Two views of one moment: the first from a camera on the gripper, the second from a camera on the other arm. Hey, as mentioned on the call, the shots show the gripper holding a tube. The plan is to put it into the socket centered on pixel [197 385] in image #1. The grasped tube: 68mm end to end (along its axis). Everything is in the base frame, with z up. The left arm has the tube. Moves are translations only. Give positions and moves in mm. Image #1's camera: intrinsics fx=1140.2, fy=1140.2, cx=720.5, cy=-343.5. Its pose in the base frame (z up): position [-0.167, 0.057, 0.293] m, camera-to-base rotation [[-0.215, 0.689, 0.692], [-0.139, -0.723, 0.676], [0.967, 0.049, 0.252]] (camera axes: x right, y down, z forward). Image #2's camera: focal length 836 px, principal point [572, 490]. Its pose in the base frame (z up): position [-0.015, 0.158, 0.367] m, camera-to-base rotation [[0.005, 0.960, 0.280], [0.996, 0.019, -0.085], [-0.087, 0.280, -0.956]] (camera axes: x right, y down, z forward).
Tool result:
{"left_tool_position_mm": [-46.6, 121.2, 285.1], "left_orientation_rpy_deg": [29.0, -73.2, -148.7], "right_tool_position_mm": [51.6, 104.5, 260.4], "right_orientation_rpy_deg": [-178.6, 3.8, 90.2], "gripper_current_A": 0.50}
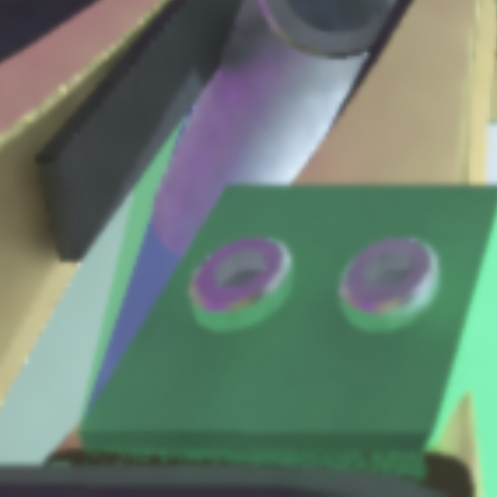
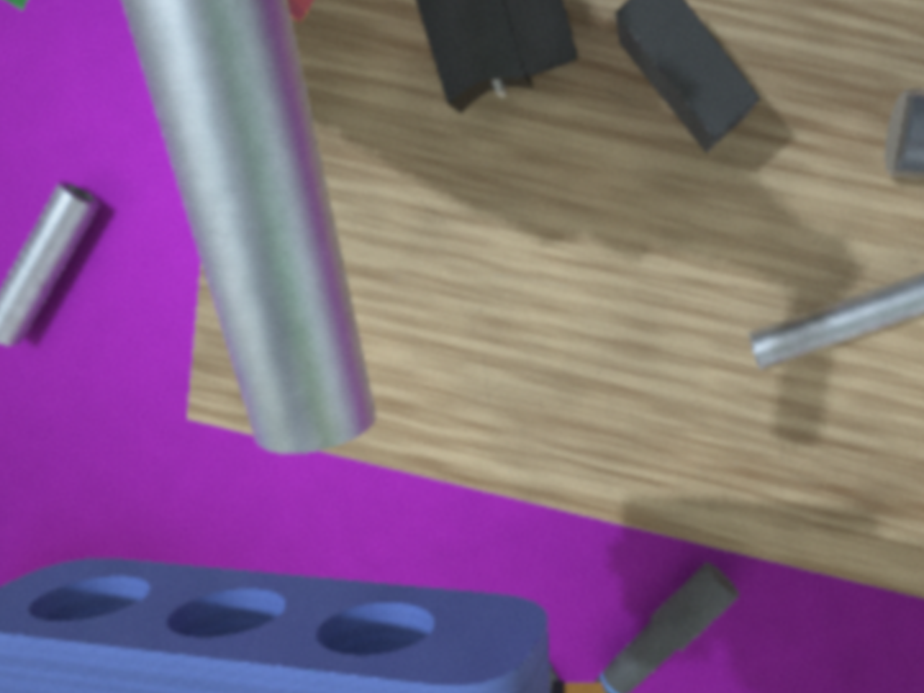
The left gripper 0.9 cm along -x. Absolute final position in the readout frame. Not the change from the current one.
[-55.6, 121.2, 285.1]
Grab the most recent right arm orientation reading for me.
[-178.6, 3.8, 90.2]
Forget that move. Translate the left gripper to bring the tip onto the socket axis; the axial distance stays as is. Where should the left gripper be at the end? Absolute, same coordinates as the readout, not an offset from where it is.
[-46.6, 105.4, 283.7]
